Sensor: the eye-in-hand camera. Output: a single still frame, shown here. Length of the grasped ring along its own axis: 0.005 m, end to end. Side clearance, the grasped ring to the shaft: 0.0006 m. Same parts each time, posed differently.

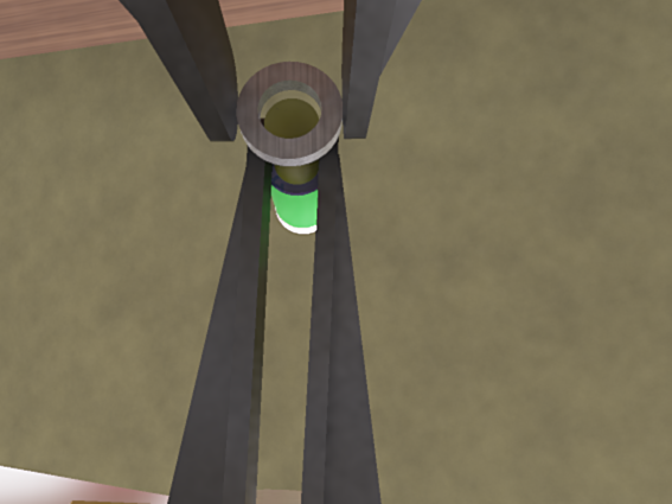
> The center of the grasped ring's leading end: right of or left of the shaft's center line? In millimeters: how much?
0.0 mm
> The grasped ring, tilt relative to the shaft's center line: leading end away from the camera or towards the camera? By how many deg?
0°
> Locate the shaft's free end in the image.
(291, 123)

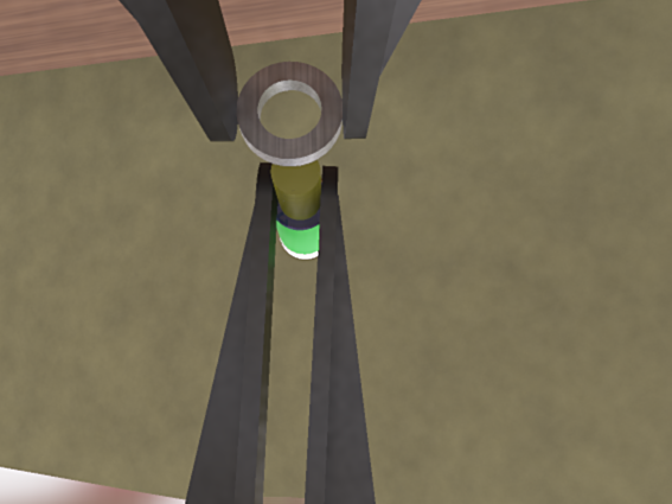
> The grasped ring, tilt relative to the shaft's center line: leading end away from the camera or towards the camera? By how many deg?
0°
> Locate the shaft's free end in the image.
(295, 171)

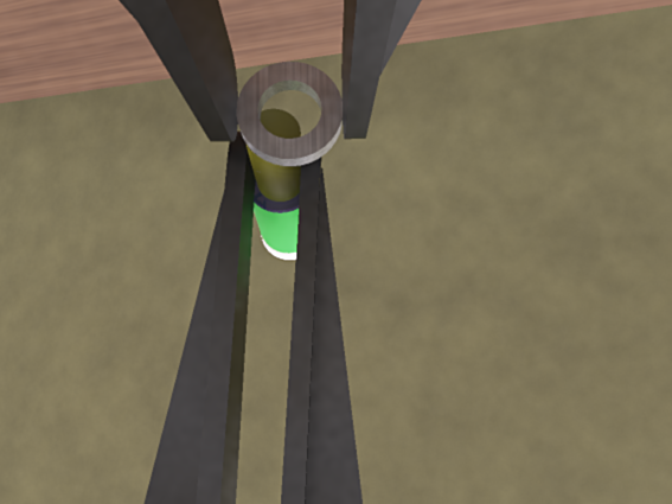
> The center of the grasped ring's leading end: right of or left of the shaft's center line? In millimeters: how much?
4.8 mm right
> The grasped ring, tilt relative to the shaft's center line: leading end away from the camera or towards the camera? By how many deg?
5° away
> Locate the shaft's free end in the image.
(272, 133)

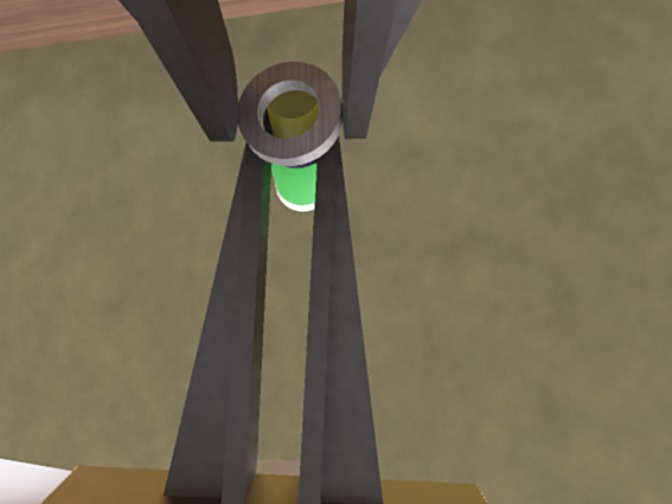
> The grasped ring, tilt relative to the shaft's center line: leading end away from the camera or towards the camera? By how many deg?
2° towards
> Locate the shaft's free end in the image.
(291, 93)

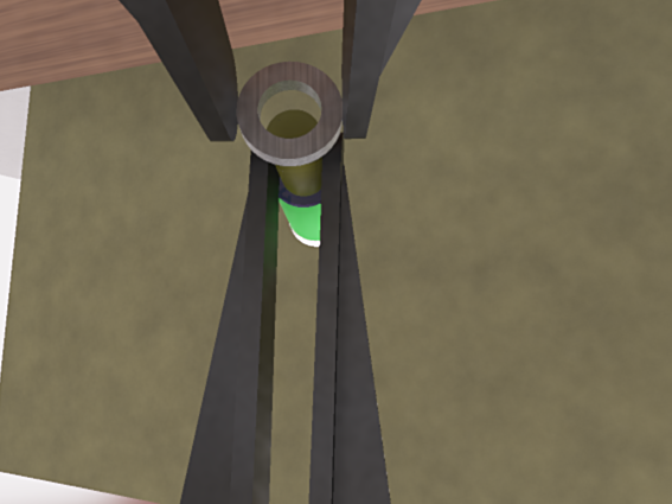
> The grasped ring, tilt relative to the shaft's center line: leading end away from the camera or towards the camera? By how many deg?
3° away
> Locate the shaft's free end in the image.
(292, 134)

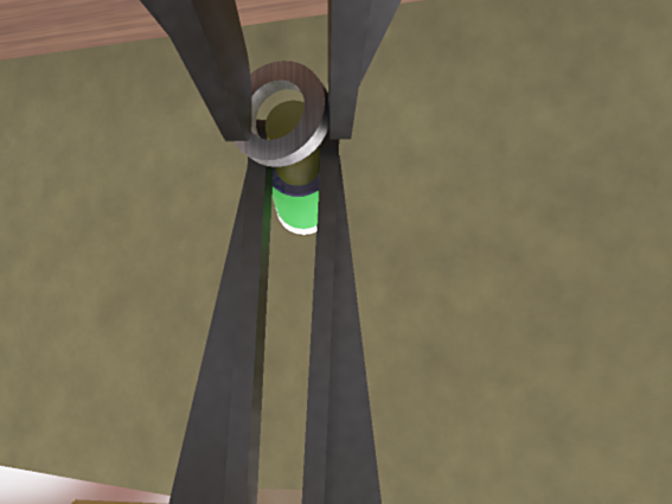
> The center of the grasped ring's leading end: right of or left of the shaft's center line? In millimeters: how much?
1.9 mm left
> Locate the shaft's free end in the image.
(292, 125)
